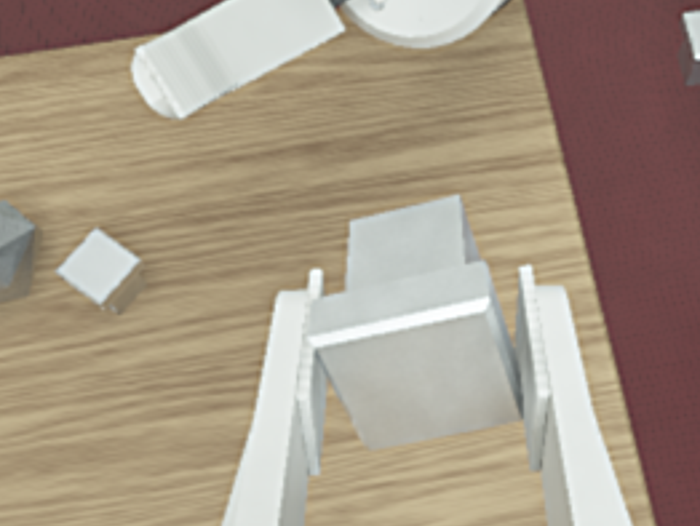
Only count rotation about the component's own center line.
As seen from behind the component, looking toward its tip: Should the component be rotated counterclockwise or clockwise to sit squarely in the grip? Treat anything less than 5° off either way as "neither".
clockwise
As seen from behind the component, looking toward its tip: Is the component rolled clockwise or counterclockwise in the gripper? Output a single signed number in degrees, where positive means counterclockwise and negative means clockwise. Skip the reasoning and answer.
15.5
